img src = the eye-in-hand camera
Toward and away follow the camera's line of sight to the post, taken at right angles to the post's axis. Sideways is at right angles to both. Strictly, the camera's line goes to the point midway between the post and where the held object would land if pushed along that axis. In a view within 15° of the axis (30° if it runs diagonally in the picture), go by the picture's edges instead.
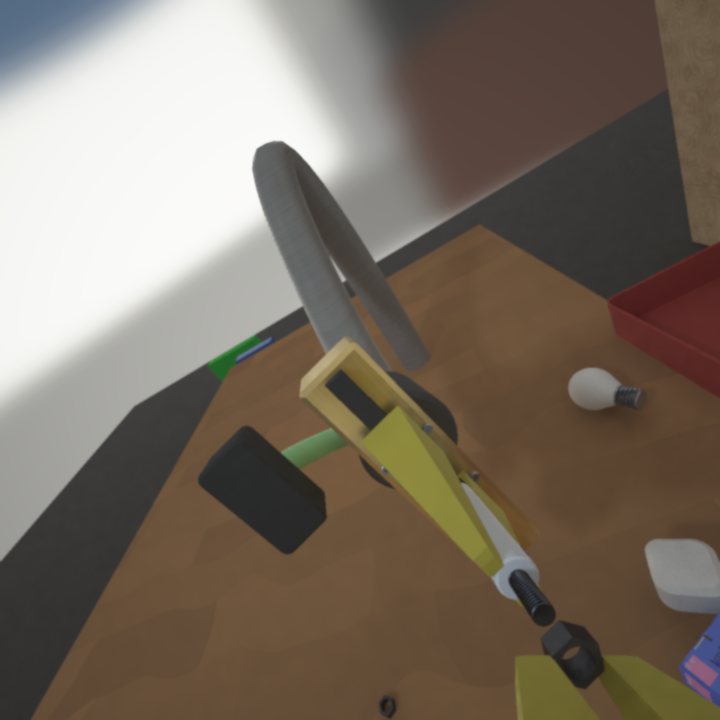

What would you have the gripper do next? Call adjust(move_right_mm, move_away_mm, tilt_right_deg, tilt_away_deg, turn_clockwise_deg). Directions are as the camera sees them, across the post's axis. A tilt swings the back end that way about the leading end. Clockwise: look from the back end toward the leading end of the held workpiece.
adjust(0.0, 0.0, 0, 0, 0)
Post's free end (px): (544, 615)
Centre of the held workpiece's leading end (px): (564, 643)
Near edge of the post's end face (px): (537, 605)
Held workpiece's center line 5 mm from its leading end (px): (578, 663)
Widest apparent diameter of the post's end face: 24 px
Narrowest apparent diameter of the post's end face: 24 px
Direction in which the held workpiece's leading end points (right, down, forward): [-0.01, -0.03, 1.00]
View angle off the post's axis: 42°
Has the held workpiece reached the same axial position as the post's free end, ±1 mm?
No
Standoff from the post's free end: 8 mm
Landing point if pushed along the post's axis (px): (544, 615)
